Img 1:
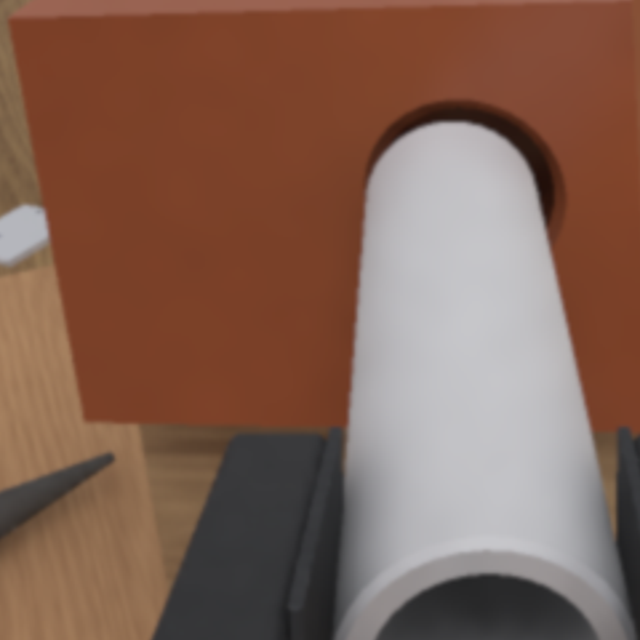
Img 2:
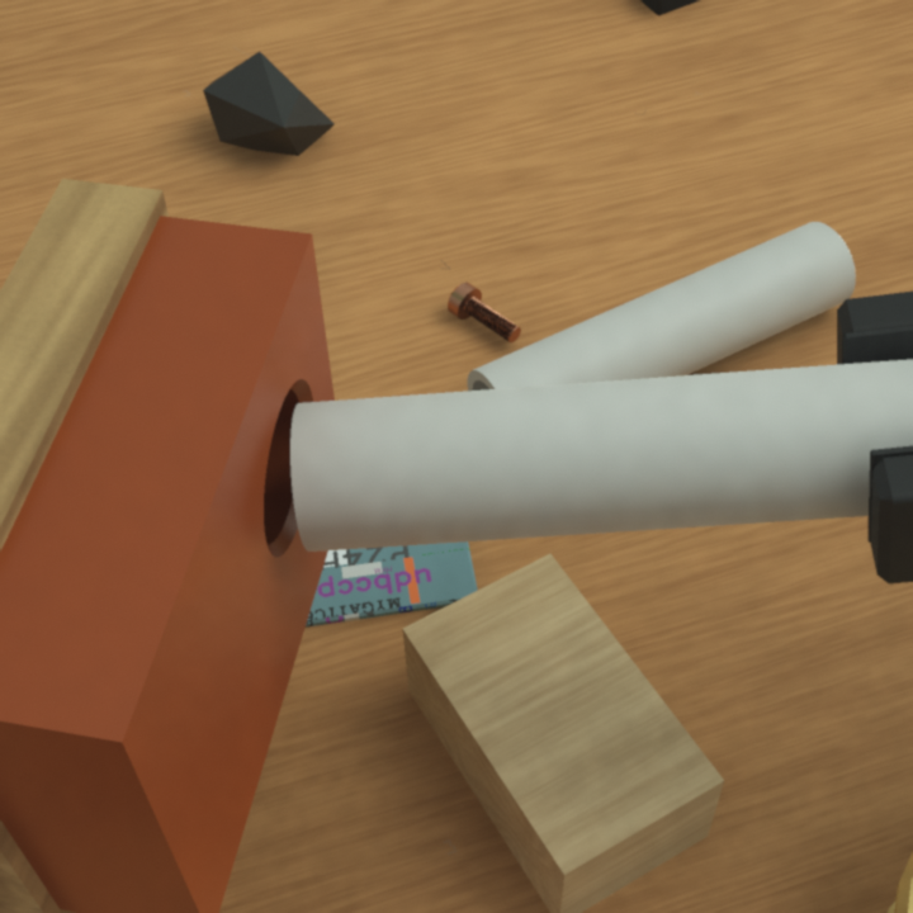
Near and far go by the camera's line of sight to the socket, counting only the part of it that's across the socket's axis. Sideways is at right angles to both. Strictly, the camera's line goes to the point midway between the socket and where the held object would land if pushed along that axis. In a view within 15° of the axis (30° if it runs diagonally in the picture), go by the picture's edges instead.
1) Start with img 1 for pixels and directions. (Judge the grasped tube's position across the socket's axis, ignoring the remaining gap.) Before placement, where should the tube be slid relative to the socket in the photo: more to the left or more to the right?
It should be slid more to the right.

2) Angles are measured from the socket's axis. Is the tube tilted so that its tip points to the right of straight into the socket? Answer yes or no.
no

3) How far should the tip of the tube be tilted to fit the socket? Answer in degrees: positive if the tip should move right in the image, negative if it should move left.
+9°

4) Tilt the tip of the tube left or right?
Right

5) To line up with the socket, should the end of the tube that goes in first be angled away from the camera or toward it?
toward

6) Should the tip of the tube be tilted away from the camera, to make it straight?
No

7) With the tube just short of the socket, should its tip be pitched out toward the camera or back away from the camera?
Out toward the camera
